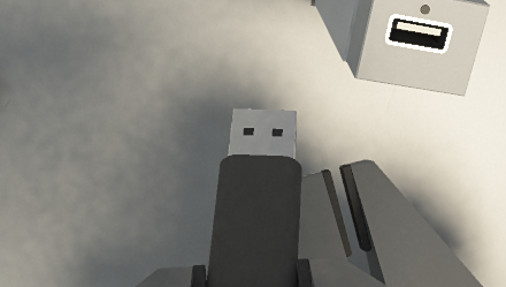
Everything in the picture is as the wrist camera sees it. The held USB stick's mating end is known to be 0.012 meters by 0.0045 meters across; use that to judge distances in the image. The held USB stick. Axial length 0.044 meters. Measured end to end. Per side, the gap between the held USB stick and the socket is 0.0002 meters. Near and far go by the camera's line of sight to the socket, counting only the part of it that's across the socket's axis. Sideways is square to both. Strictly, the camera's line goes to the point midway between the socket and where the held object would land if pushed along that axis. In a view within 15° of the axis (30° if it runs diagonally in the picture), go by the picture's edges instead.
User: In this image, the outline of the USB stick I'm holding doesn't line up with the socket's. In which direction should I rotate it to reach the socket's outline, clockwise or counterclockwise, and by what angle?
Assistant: Clockwise, 12°.
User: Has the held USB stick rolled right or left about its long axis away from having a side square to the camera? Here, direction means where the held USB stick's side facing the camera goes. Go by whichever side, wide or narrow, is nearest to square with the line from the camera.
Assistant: Left
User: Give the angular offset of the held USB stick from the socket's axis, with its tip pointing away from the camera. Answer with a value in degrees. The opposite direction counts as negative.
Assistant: -23
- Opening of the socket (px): (418, 34)
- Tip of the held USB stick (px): (265, 116)
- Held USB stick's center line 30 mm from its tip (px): (254, 250)
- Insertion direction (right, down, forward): [-0.15, -0.47, 0.87]
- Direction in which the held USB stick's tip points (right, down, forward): [0.01, -0.83, 0.55]
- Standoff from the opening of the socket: 22 mm
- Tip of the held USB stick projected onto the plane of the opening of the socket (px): (258, 80)
